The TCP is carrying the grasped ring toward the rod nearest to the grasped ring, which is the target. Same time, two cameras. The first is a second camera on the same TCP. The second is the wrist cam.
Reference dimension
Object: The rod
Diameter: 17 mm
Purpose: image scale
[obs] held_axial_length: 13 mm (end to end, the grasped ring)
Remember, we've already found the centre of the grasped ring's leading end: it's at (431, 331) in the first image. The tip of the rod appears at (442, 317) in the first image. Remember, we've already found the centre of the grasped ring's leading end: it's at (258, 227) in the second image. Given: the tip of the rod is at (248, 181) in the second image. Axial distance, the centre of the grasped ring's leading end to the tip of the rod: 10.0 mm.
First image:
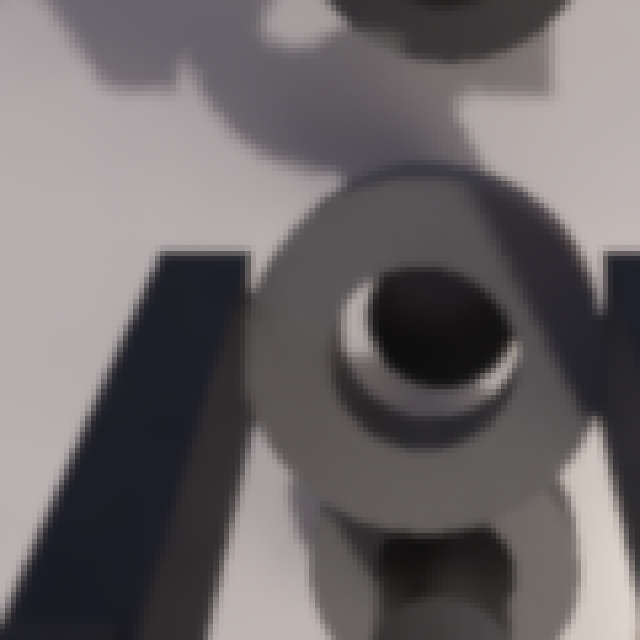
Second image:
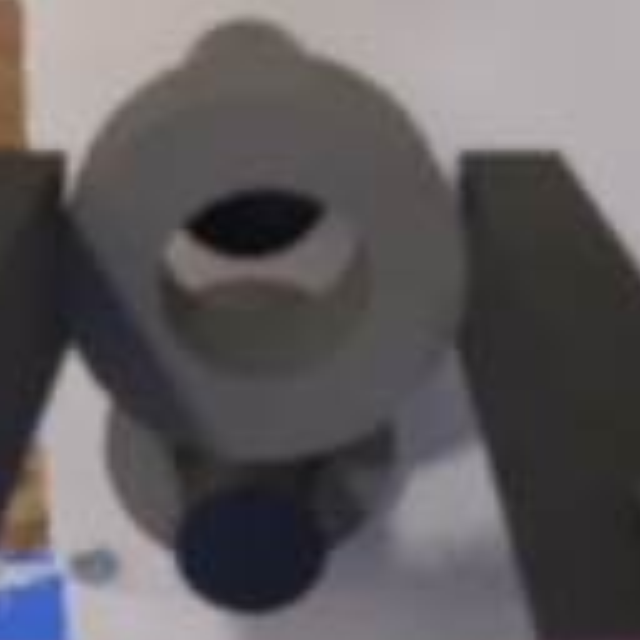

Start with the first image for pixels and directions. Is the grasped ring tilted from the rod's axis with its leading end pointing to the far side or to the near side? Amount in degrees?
4° to the far side

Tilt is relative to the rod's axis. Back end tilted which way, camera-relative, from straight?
Toward the camera.

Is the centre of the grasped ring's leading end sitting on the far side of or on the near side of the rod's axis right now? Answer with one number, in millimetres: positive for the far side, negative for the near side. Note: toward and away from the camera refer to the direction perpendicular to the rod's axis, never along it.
-1.3
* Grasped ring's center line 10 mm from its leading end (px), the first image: (424, 353)
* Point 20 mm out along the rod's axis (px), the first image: (437, 373)
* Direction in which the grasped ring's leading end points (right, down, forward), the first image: [0.06, -0.24, 0.97]
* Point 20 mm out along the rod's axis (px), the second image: (249, 250)
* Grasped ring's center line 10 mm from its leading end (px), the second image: (263, 273)
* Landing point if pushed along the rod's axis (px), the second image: (257, 194)
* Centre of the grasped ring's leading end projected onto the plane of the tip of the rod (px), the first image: (433, 305)
